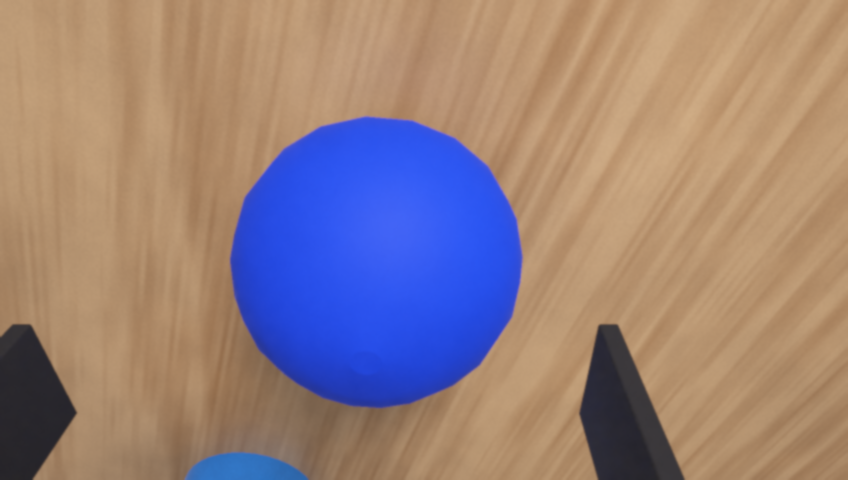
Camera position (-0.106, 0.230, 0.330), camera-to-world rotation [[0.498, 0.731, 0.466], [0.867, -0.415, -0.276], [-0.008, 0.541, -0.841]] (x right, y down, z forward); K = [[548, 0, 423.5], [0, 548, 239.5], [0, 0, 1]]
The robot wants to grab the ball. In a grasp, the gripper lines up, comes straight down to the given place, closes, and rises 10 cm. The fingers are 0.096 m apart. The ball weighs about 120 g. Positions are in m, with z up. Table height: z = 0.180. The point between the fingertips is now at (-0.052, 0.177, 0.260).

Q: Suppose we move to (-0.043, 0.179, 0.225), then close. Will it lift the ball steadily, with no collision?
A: Yes

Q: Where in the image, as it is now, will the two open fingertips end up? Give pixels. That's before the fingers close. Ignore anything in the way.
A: (177, 282) and (574, 281)

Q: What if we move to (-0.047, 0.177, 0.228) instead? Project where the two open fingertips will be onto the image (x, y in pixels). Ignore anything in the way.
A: (152, 283) and (562, 282)

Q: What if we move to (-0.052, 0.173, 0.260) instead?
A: (41, 379) and (566, 379)
